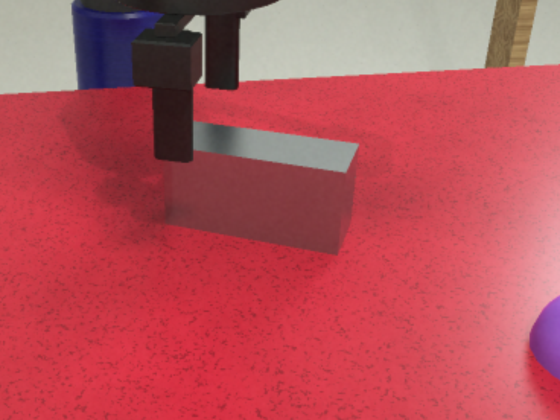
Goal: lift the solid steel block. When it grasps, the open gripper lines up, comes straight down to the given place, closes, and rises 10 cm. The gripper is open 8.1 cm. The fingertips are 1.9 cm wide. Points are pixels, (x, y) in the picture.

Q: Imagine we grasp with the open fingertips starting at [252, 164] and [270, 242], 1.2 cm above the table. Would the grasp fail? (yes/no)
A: no
